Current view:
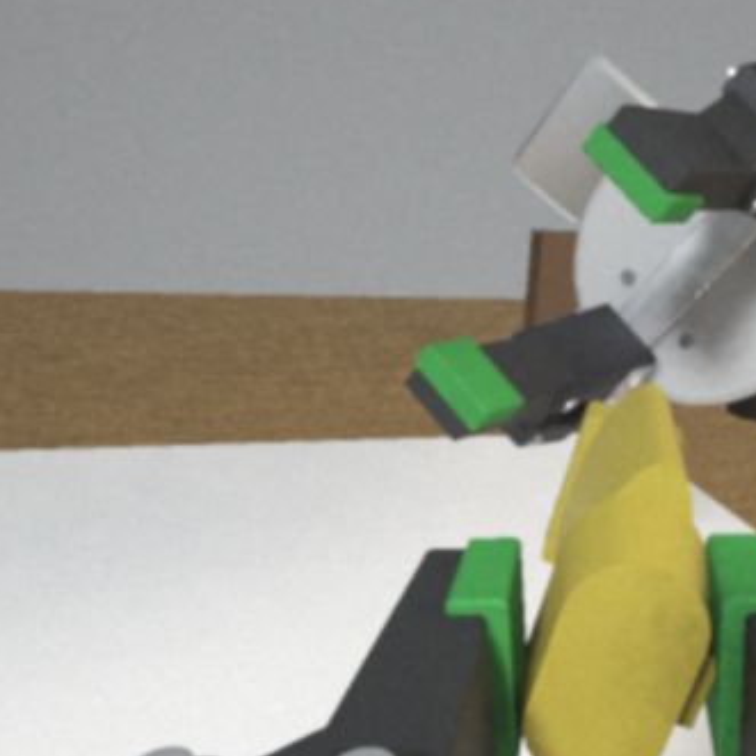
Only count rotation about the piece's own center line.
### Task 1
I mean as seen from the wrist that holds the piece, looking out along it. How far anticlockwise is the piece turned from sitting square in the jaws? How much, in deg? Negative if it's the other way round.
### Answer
-20

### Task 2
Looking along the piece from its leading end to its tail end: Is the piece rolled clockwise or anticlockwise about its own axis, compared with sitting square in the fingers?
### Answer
anticlockwise
